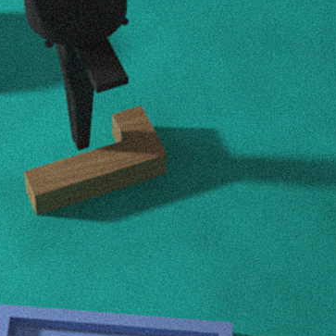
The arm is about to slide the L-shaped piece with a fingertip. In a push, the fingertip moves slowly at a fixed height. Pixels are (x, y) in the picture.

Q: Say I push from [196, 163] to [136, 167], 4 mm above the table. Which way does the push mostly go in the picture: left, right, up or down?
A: left

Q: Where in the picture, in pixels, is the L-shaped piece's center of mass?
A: [103, 164]

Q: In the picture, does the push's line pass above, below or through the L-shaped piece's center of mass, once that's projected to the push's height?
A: Through it

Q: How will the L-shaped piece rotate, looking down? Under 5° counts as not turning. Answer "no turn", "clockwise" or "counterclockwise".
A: no turn
